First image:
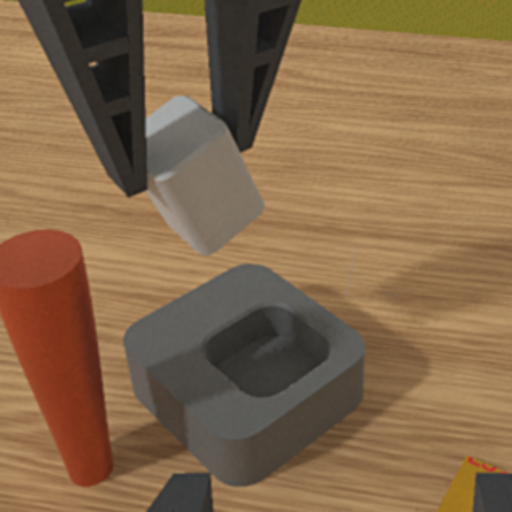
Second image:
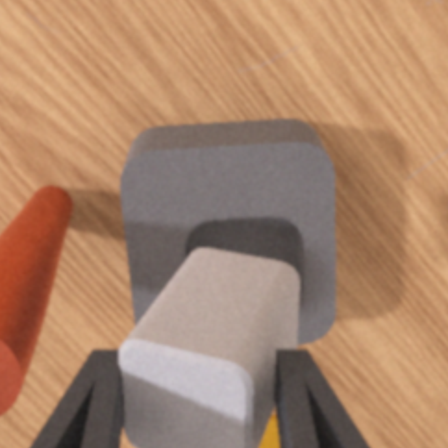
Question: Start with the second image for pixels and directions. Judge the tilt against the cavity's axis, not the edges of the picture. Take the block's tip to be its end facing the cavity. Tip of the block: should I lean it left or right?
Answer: Left.
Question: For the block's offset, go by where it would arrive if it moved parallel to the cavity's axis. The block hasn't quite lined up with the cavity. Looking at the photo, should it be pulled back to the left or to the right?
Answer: It should be pulled back to the right.
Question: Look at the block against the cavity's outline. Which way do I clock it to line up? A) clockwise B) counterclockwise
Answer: B
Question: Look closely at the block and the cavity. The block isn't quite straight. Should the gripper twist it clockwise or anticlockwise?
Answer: anticlockwise
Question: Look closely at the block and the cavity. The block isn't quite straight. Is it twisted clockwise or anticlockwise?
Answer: clockwise
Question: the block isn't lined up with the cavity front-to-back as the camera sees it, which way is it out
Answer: forward, toward the camera
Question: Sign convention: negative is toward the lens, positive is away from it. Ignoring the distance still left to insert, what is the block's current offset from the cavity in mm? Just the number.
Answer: -16
